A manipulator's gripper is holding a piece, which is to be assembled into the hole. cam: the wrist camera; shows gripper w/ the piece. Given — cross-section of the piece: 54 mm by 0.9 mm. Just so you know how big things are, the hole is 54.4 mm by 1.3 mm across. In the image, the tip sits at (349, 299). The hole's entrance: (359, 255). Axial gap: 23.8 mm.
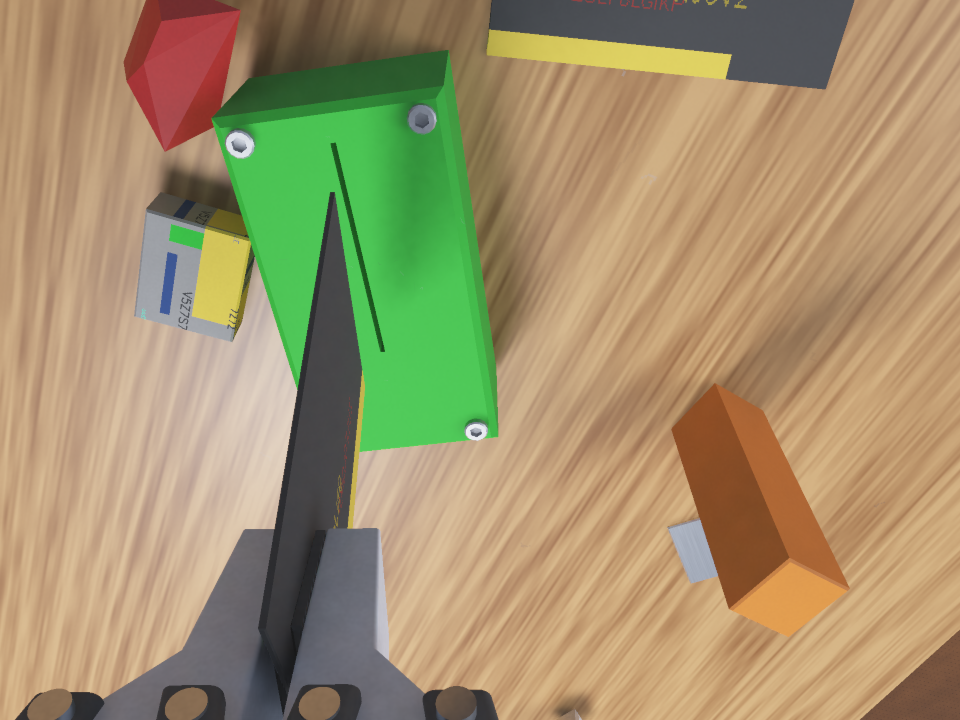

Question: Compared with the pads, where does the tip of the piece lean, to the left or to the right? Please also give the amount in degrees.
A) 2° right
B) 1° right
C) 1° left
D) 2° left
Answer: D
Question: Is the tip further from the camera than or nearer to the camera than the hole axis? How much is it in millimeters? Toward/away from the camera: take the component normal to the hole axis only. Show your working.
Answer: Tip at (349, 299), hole at (359, 255)
Gap along the axis ≈ 23.8 mm
Pushed straight in, it lands at (363, 250)
Its miss has a component of 5.4 px nearer to the camera
Scale that way ≈ 3.81 px/mm
Offset = 5.4 / 3.81 = 1.4 mm
Answer: nearer, 1.4 mm
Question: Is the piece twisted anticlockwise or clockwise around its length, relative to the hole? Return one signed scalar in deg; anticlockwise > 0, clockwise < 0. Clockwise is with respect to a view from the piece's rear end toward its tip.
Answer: -7
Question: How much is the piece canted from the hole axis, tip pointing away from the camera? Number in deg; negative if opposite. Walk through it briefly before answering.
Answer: Tip at (349, 299)
50 mm back along its center line: (326, 499)
If it were straight, that would be at (307, 452)
The difference has a component of 46.4 px further from the camera
At about 4.61 px/mm, that's 46.4 / 4.61 = 10.1 mm
Its rear end leans asin(10.1 / 50) = 12° that way, so its tip points nearer to the camera
Answer: -12
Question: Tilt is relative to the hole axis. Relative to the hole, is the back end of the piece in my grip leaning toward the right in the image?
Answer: Yes
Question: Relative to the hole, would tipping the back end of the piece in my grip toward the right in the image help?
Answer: No
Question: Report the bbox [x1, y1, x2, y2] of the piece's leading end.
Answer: [331, 197, 364, 382]
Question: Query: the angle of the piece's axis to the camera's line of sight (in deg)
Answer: 42°
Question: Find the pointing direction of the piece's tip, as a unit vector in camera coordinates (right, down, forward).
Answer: [-0.03, -0.72, 0.69]
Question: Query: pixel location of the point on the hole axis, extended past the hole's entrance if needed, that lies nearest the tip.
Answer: (345, 304)
